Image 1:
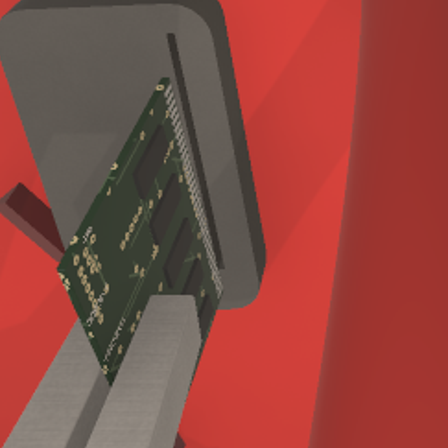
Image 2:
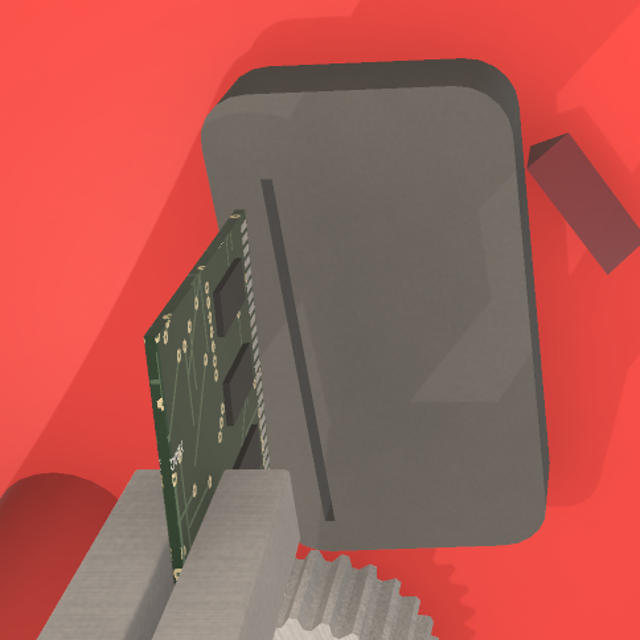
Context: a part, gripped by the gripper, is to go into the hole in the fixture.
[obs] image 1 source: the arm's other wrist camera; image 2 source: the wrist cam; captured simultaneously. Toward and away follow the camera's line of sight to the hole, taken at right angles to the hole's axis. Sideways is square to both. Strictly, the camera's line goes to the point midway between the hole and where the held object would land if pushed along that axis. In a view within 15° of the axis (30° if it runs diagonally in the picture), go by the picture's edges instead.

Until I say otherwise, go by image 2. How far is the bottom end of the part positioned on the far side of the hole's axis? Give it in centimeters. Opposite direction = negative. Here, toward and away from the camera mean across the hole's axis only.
0.18
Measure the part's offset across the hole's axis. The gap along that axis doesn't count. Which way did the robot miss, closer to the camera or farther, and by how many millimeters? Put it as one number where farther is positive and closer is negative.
+1.8 mm
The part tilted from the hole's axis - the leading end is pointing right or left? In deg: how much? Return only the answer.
1° left
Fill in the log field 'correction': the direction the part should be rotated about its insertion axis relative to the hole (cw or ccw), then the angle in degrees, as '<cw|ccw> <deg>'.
ccw 3
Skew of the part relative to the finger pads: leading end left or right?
left
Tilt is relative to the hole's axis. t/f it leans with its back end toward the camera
true
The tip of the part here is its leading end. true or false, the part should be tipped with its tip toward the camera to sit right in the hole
true
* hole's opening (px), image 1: (198, 161)
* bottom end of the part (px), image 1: (196, 195)
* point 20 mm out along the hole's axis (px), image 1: (178, 210)
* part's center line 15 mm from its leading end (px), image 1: (176, 244)
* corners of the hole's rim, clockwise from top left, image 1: (167, 38), (175, 37), (224, 266), (217, 266)
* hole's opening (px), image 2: (300, 362)
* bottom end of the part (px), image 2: (260, 414)
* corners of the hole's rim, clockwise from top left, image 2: (261, 185), (273, 185), (334, 516), (324, 516)
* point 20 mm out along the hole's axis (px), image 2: (270, 431)
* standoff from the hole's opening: 1.49 cm
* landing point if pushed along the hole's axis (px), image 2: (282, 364)
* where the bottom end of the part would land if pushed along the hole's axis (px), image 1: (210, 160)
